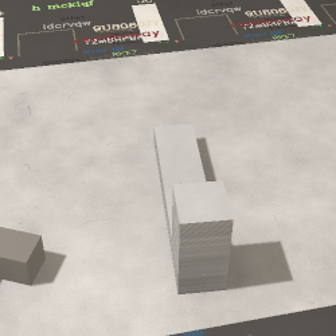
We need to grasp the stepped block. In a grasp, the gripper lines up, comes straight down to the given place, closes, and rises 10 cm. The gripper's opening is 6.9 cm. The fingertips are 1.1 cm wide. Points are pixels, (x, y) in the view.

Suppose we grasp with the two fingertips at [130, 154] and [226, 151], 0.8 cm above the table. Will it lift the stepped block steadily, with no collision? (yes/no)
yes
